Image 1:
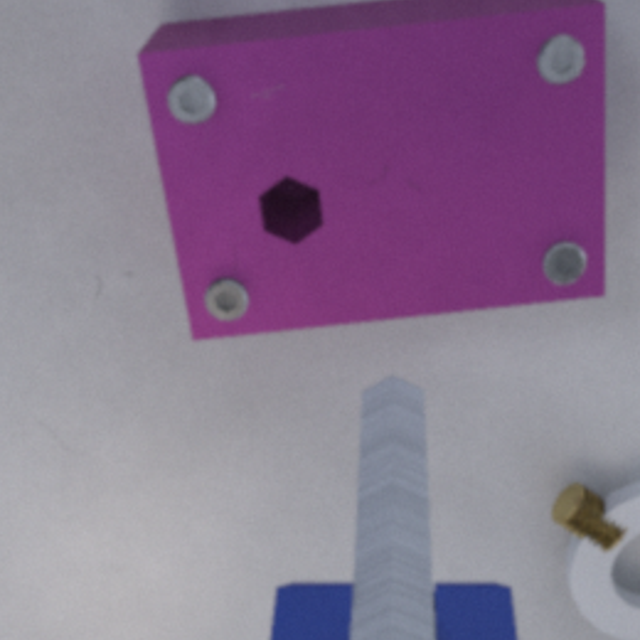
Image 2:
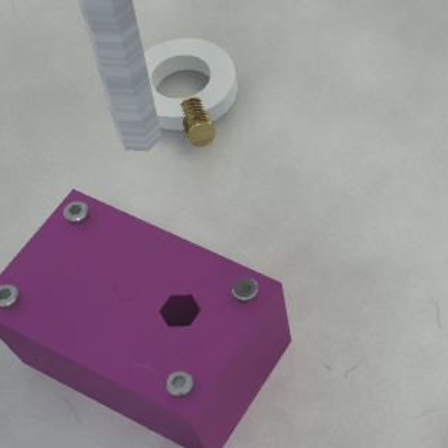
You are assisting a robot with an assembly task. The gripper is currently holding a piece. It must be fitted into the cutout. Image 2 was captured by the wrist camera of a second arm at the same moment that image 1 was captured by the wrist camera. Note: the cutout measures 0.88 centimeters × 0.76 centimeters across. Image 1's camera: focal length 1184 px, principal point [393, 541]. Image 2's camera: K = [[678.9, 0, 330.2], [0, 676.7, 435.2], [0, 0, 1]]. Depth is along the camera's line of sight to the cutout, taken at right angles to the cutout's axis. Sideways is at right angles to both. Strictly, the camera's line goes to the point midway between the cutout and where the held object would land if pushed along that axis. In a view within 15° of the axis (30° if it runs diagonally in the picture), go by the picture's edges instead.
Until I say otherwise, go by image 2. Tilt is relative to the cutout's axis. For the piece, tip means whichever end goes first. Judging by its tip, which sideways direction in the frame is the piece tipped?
Left
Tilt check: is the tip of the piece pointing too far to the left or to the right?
left
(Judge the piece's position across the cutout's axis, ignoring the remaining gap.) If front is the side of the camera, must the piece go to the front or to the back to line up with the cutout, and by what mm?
To the front, 16.9 mm.
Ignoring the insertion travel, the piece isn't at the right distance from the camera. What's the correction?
Bring it closer to the camera.
